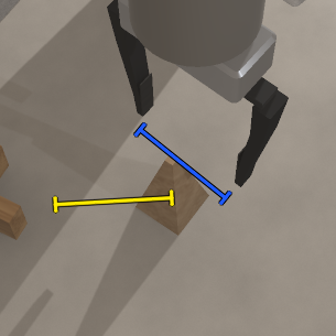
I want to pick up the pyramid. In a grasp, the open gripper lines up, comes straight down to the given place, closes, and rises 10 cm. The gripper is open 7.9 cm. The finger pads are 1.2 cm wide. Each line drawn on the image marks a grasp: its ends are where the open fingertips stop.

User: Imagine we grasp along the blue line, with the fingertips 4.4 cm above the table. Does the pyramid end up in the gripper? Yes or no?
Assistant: Yes
